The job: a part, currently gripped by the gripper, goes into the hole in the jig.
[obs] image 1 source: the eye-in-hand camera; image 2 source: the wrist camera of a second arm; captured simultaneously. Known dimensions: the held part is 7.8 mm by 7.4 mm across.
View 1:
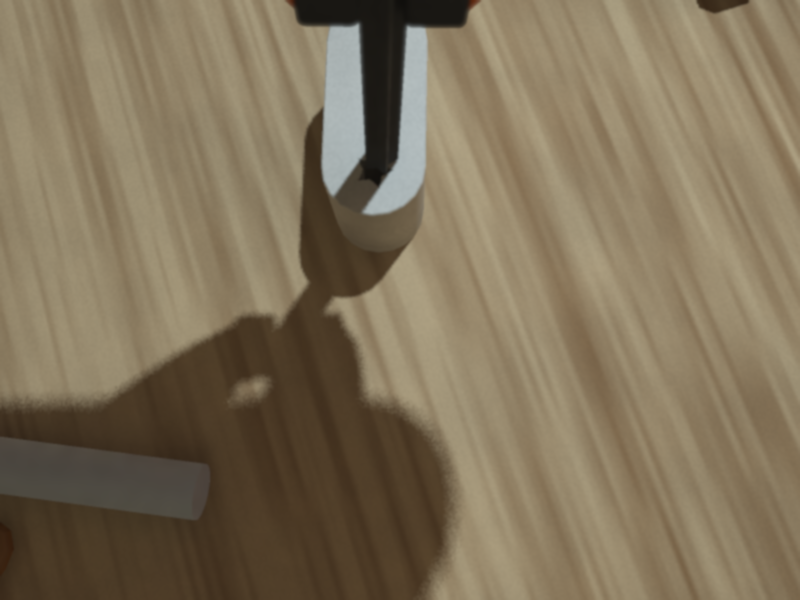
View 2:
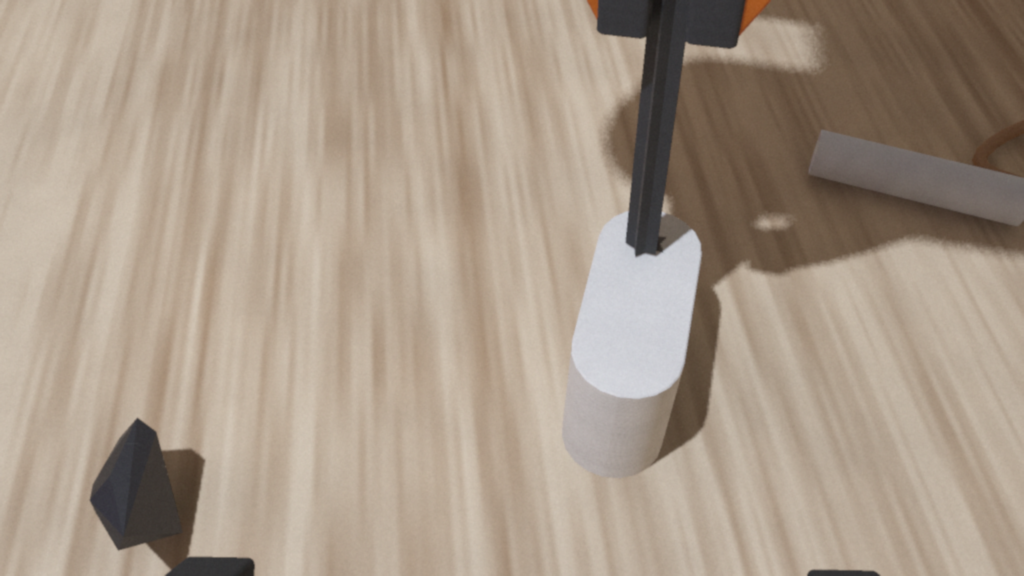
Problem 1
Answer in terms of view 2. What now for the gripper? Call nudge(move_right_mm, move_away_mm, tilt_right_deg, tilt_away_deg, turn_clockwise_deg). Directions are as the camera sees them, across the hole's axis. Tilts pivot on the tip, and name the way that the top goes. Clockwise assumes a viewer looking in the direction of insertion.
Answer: nudge(1.5, 2.3, 3, 0, 1)
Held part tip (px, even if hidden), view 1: (380, 160)
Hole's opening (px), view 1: (373, 169)
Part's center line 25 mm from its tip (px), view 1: (380, 112)
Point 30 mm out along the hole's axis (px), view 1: (365, 112)
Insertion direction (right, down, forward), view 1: [0.02, 0.19, 0.98]
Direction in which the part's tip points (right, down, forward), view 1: [-0.02, 0.20, 0.98]
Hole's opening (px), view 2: (650, 241)
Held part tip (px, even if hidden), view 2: (642, 246)
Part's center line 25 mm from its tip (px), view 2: (652, 166)
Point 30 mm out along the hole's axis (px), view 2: (669, 144)
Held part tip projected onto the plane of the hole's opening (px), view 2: (642, 247)
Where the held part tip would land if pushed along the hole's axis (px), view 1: (380, 160)
